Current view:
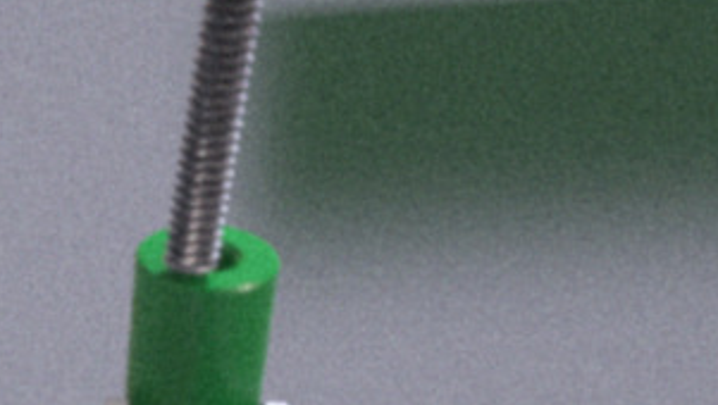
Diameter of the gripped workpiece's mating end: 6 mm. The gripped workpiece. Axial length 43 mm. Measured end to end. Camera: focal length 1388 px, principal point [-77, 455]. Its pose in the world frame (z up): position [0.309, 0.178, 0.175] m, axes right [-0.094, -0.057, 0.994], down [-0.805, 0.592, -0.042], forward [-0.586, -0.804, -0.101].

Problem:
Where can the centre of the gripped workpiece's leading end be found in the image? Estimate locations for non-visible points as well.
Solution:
[189, 264]
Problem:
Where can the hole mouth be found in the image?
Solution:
[207, 254]
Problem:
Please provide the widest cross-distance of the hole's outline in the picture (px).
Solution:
59 px
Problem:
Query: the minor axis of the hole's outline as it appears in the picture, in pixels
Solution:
27 px
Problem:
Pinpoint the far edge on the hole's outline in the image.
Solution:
[208, 241]
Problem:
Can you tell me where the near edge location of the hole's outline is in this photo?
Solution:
[205, 268]
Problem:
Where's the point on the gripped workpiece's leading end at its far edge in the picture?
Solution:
[189, 256]
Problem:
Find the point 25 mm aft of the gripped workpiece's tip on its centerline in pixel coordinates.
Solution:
[228, 26]
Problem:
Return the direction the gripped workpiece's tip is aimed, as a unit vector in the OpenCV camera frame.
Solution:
[-0.07, 0.88, 0.47]
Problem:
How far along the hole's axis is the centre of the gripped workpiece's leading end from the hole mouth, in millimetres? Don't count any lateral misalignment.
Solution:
1.2 mm
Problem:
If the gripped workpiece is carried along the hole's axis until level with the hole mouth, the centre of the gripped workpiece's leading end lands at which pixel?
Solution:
[188, 274]
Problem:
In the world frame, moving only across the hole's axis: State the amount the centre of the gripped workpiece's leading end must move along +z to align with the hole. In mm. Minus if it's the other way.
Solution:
+2.5
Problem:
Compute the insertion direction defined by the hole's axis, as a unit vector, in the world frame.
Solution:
[-1.00, 0.00, -0.07]
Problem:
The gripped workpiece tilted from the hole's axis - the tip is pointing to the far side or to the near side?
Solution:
near side
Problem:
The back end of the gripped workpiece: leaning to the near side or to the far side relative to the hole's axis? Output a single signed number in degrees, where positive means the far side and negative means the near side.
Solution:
+9
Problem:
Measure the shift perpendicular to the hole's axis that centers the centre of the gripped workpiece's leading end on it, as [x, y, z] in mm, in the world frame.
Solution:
[-0.2, -4.5, 2.5]
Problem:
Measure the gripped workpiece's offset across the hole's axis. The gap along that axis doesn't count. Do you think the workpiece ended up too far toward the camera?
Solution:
Yes
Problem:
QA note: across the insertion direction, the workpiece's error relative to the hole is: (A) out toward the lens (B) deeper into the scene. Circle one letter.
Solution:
A
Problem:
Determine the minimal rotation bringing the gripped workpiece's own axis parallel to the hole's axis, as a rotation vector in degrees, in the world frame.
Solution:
[-1, 5, 9]
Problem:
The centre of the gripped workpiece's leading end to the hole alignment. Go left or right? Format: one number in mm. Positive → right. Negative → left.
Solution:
+1.8
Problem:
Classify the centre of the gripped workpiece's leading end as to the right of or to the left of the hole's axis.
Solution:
left
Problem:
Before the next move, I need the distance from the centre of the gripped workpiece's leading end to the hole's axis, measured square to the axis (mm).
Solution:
5.2 mm
